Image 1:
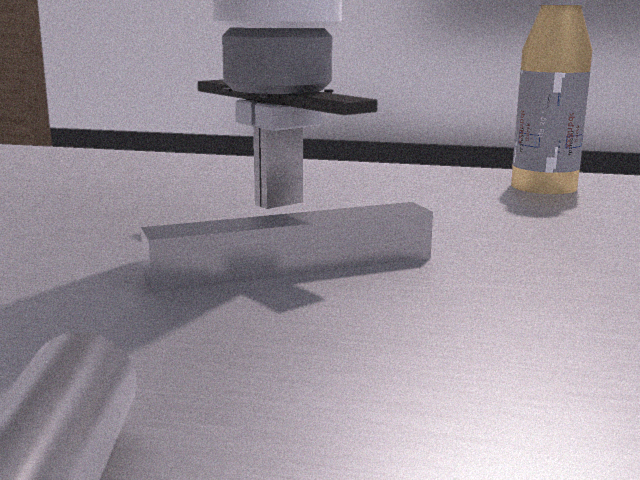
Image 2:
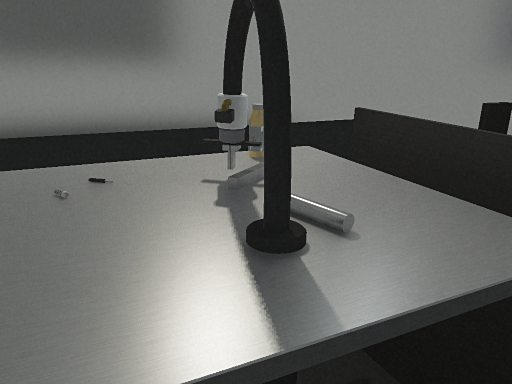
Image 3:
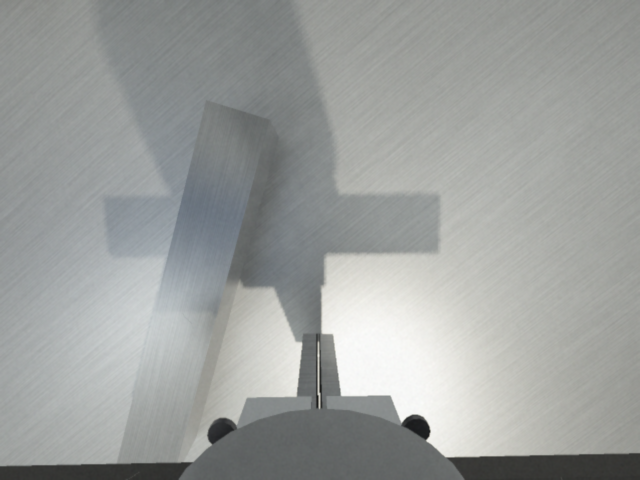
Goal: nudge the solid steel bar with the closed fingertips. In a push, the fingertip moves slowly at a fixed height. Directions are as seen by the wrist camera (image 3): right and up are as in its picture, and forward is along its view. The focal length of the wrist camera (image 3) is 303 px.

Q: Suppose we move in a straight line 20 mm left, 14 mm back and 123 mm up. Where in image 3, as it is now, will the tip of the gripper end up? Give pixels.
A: [259, 16]

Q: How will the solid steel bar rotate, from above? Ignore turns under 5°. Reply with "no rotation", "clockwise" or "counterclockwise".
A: no rotation

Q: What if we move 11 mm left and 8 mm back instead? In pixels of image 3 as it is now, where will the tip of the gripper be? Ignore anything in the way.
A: [288, 372]
